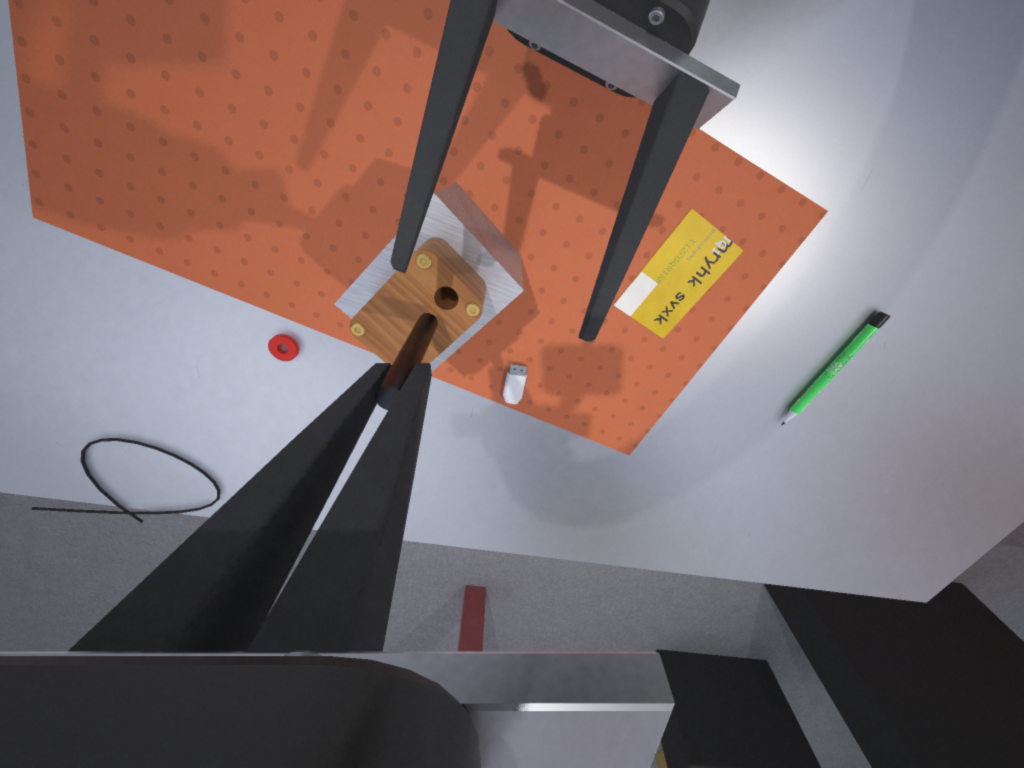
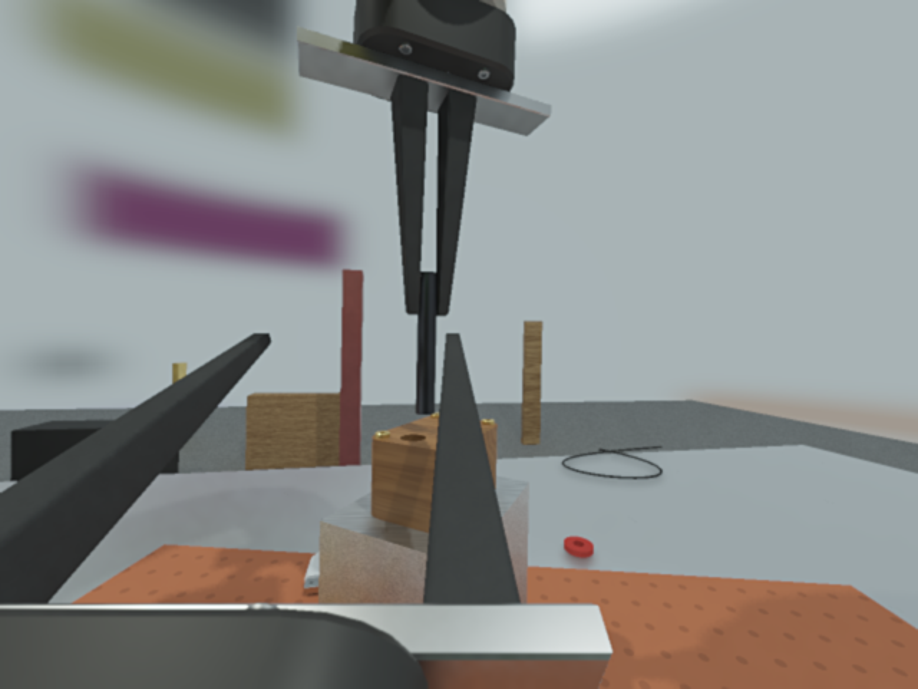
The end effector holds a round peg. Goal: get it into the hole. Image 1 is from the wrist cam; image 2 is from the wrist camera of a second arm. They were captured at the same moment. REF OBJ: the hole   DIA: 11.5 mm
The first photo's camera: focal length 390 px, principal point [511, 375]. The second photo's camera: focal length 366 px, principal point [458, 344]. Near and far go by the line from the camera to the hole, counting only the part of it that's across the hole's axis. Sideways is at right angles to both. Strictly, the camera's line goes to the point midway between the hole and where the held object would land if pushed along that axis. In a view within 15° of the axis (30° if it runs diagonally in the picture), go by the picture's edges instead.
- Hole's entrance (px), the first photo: [446, 298]
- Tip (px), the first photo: [428, 322]
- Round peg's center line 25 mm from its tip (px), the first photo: [416, 345]
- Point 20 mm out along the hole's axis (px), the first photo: [439, 313]
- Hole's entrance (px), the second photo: [413, 437]
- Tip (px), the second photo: [425, 413]
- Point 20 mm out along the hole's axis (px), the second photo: [414, 391]
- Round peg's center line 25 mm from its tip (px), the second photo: [426, 359]
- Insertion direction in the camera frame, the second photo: [-0.02, 1.00, 0.01]
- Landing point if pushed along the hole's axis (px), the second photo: [424, 431]
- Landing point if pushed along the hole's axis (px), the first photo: [431, 315]
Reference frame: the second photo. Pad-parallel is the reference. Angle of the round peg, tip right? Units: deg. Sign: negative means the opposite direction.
0
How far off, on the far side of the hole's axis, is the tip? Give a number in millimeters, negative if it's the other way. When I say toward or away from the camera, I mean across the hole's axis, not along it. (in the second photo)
10
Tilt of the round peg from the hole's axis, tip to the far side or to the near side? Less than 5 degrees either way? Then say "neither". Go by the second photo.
neither
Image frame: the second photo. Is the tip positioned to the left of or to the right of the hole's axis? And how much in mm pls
5 mm right
